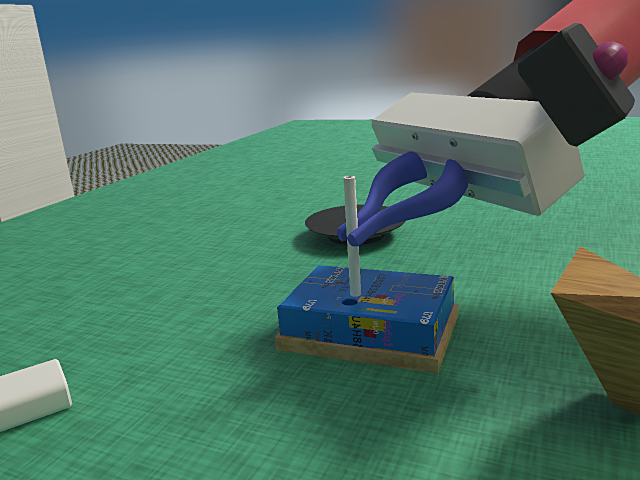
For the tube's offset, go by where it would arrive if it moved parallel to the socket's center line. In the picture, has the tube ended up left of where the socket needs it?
No
